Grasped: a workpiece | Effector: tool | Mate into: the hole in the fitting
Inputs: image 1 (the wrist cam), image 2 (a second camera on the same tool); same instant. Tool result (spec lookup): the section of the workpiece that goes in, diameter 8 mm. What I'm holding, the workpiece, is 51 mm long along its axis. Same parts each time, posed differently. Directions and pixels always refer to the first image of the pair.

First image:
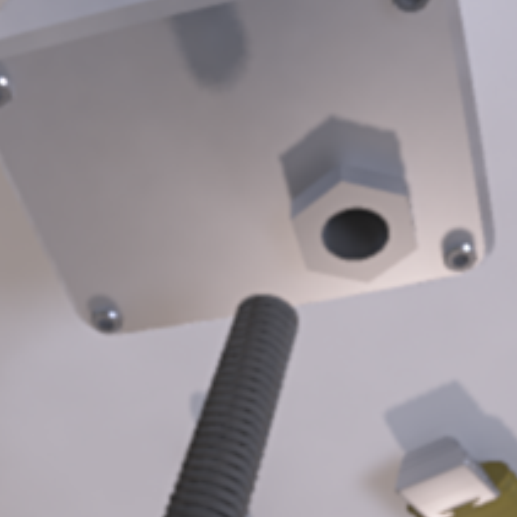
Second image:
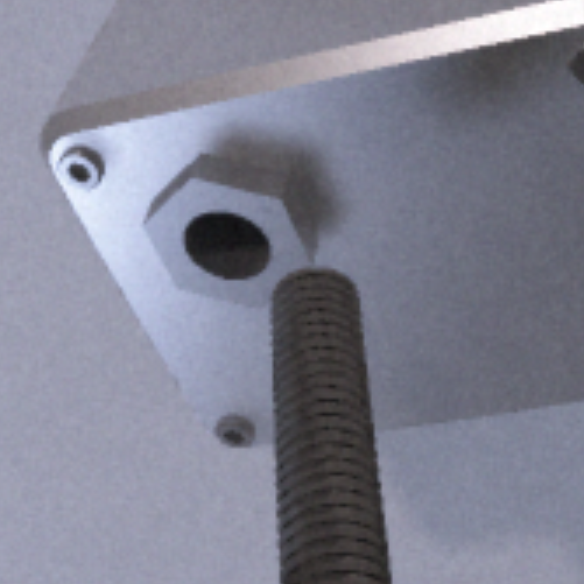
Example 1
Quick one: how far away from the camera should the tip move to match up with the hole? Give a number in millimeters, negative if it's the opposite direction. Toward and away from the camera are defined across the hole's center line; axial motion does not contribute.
-3
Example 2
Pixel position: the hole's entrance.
[355, 234]
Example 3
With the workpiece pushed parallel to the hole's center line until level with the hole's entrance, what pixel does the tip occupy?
[270, 257]
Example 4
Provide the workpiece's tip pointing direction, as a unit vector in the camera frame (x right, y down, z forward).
[0.20, -0.51, 0.84]
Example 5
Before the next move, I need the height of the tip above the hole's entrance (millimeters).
11 mm

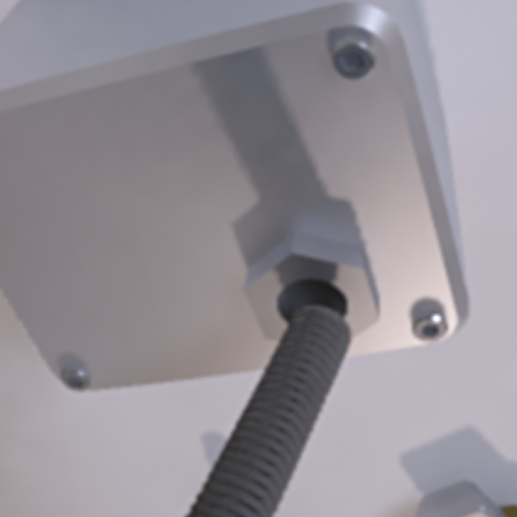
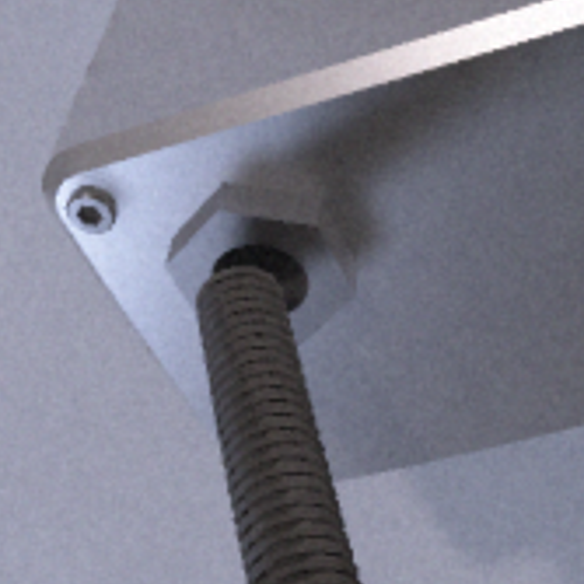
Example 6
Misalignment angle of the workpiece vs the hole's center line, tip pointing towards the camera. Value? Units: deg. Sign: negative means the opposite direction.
-1
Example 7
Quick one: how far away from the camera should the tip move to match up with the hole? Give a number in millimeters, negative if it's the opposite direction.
-1
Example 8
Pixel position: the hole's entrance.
[312, 305]
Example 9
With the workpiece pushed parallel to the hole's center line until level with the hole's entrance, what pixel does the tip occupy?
[323, 311]
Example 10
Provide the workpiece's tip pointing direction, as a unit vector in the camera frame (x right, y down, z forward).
[0.34, -0.47, 0.82]
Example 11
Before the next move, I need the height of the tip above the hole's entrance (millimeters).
3 mm

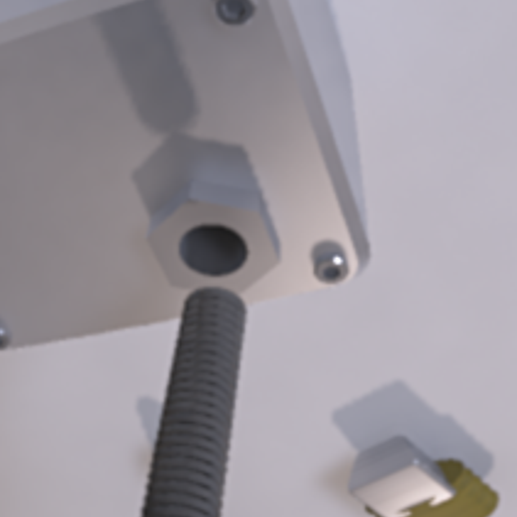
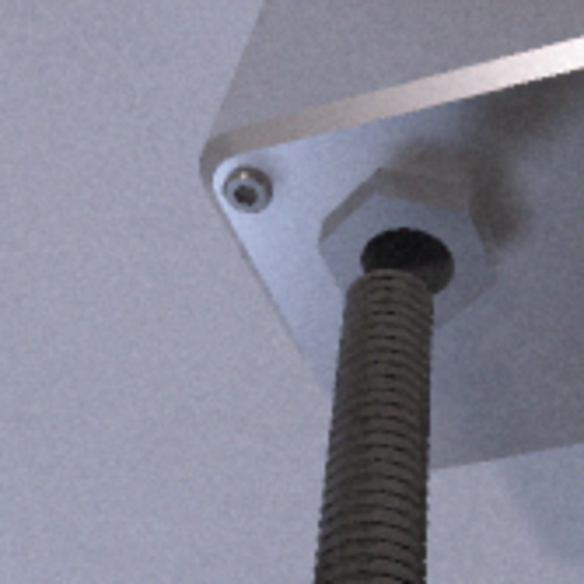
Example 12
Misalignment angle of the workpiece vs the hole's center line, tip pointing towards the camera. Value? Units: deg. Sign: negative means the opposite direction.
0
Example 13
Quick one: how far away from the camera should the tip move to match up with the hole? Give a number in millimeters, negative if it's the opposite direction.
-2
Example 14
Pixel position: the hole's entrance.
[213, 250]
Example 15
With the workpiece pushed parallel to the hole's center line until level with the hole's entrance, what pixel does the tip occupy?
[219, 265]
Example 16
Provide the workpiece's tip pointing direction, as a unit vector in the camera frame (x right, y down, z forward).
[0.06, -0.53, 0.84]
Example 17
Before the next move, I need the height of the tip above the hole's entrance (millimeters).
8 mm

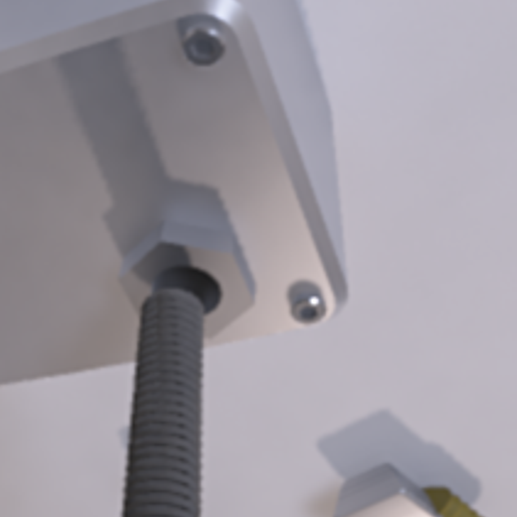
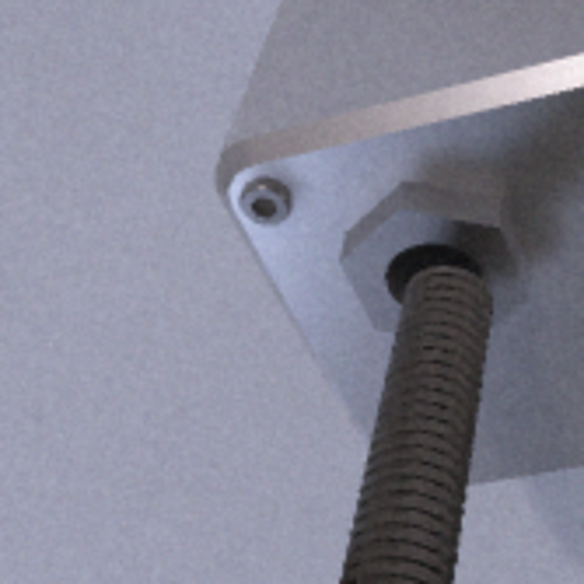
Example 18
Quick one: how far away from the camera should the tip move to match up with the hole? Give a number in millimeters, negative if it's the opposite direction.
-1
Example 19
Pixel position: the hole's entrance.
[186, 292]
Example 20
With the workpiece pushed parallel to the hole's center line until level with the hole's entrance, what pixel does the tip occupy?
[174, 295]
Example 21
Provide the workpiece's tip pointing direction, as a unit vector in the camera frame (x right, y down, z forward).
[-0.06, -0.52, 0.85]
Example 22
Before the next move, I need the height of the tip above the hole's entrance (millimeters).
3 mm

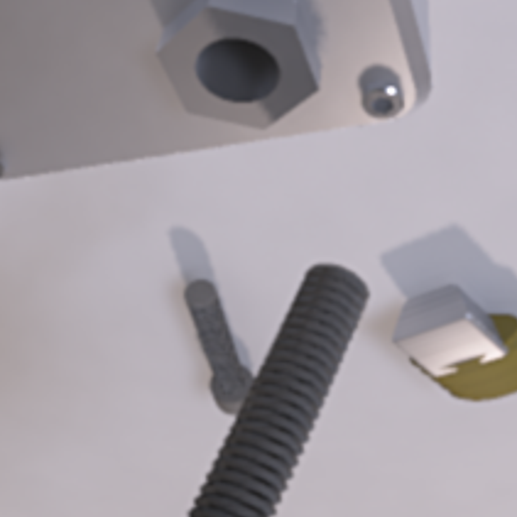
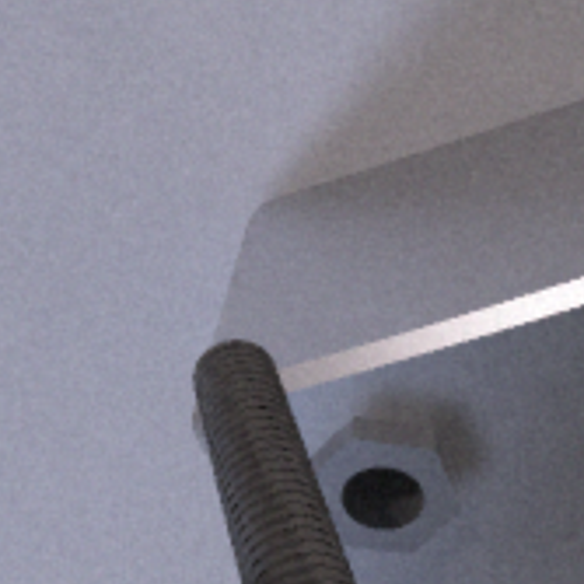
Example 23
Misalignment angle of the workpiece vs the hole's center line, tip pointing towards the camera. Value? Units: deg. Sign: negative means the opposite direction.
+2
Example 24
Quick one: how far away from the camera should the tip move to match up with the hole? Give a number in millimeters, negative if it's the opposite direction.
-22
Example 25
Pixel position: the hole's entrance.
[237, 71]
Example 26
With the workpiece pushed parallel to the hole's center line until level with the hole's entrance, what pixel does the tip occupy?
[343, 220]
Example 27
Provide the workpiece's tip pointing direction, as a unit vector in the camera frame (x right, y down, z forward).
[0.38, -0.65, 0.66]
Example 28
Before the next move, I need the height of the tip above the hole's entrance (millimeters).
9 mm

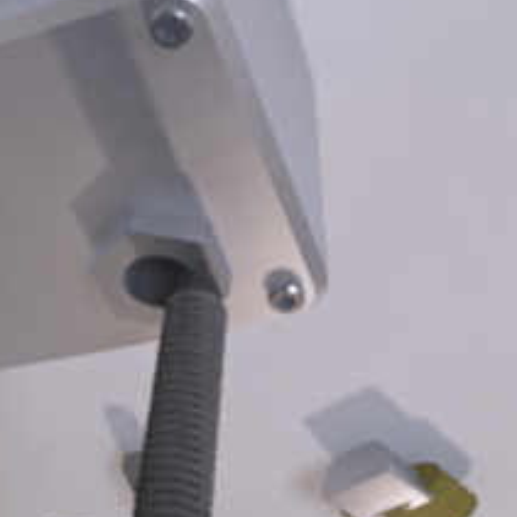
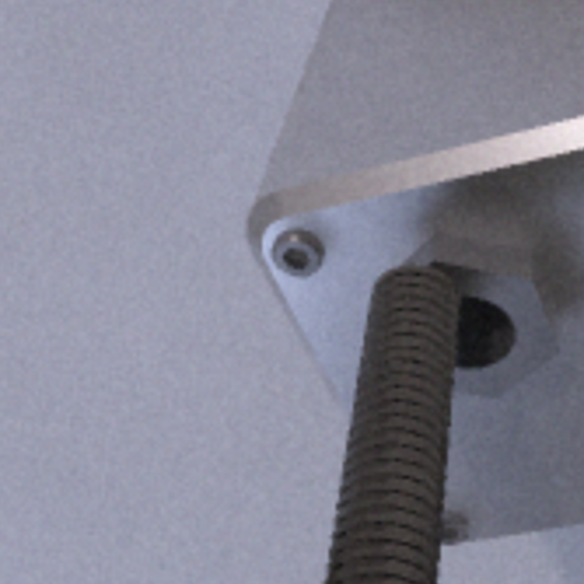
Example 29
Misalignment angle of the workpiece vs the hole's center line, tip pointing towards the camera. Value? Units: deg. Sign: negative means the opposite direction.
-3
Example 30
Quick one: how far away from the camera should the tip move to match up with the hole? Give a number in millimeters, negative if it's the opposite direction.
-4
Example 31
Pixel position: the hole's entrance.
[159, 282]
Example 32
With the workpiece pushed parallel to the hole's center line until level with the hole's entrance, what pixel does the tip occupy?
[196, 309]
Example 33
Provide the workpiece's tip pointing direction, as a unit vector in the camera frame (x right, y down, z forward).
[0.01, -0.52, 0.85]
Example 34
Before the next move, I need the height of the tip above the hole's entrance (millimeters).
0 mm
